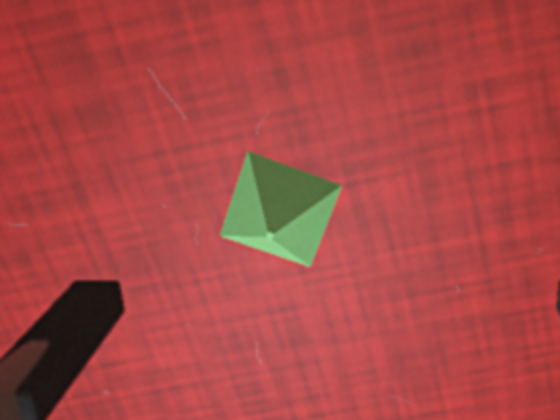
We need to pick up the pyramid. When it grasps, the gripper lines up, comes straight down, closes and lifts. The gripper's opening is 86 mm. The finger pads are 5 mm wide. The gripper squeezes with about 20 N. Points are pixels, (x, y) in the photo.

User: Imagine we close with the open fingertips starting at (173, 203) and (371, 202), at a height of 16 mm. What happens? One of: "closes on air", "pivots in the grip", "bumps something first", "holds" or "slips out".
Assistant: slips out
